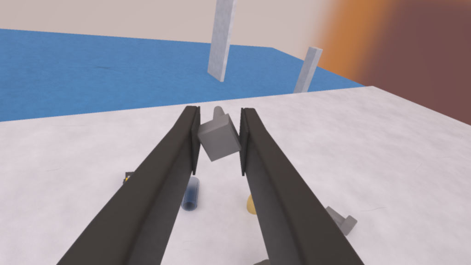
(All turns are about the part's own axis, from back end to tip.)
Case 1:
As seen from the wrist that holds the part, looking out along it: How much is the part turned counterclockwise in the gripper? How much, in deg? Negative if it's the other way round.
26

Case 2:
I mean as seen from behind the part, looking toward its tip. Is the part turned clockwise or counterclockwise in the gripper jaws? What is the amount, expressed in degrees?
26 degrees counterclockwise

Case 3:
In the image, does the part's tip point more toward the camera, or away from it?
Away
